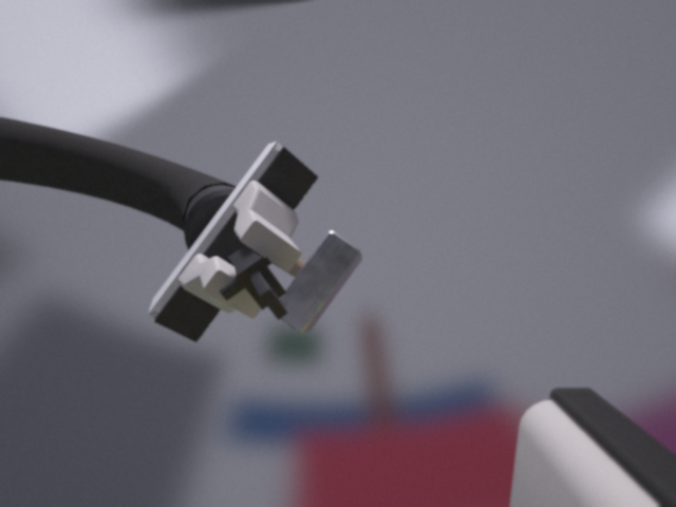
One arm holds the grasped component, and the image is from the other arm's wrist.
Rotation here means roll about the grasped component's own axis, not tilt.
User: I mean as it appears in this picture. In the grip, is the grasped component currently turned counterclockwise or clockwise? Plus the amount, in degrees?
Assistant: 19 degrees clockwise
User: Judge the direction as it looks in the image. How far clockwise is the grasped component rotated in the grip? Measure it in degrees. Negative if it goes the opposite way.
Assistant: 19
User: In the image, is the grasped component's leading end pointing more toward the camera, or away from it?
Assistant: Toward
